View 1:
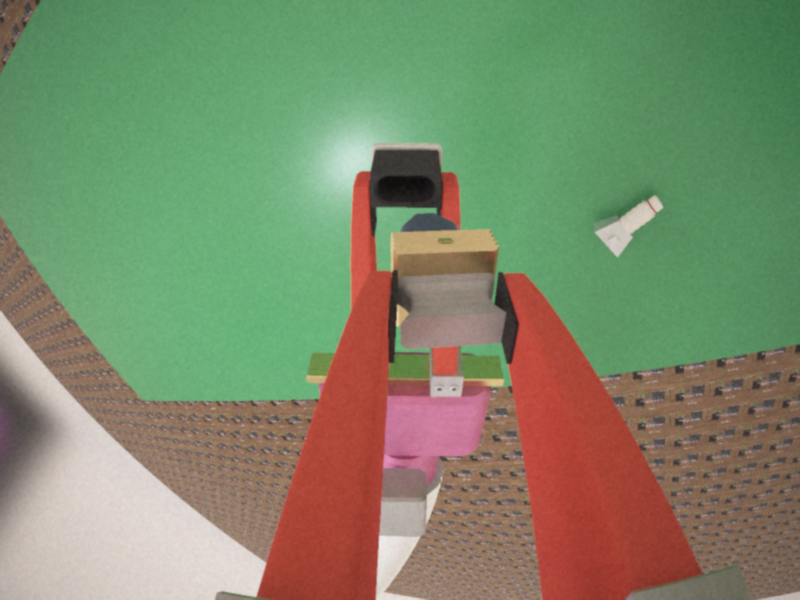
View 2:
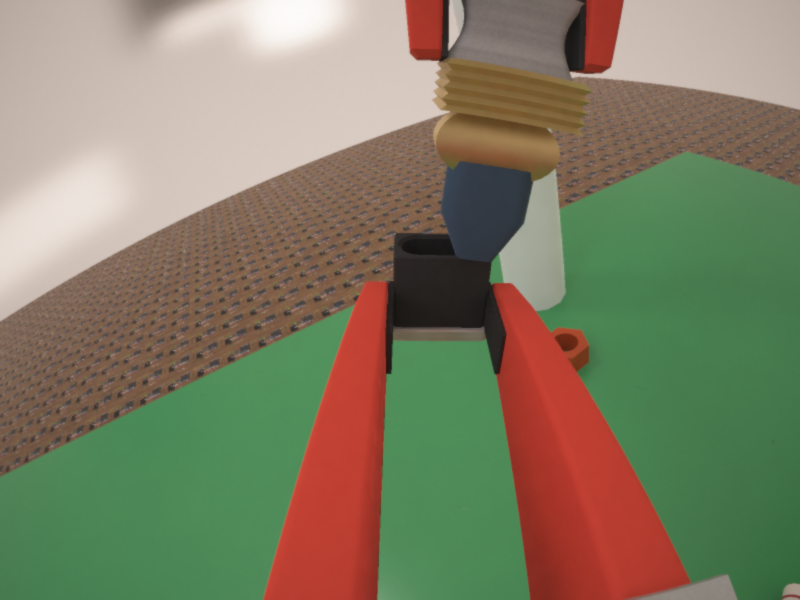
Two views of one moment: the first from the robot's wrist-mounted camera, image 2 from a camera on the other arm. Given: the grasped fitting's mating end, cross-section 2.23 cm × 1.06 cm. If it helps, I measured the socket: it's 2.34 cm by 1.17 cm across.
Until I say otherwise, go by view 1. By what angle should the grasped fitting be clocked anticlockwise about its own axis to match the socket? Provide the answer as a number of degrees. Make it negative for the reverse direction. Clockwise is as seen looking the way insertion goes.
0.0
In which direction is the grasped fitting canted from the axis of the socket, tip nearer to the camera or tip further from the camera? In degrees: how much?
further, 3.7°
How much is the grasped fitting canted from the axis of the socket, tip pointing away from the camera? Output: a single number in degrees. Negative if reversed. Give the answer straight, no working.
3.7
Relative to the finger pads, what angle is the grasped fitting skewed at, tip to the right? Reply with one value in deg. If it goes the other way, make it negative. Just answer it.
-6.2
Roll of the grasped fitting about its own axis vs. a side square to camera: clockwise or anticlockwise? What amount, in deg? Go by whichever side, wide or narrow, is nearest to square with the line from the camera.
clockwise, 15.7°
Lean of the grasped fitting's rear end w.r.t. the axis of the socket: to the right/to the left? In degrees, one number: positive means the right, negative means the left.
6.3
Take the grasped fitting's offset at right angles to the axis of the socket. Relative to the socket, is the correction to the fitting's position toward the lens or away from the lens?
Toward the lens
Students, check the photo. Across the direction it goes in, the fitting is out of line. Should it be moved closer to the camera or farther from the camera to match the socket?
Closer
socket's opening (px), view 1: (405, 190)
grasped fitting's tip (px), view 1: (425, 218)
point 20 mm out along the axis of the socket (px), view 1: (404, 215)
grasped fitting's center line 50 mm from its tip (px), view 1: (445, 289)
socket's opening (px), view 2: (441, 244)
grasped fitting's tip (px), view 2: (474, 256)
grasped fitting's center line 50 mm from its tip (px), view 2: (508, 68)
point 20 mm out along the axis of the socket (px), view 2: (444, 179)
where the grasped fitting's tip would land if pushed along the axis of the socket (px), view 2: (473, 264)
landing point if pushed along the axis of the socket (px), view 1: (425, 216)
